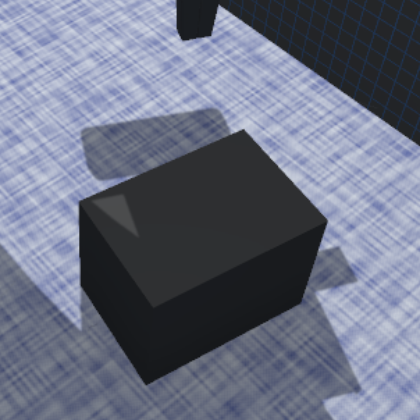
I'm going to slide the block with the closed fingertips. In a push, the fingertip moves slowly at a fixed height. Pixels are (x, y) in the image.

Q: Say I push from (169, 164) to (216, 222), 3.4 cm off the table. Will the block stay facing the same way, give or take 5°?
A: No.

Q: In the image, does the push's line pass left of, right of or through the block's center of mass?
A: Right of it

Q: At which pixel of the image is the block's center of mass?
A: (195, 255)

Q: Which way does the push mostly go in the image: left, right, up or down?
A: down
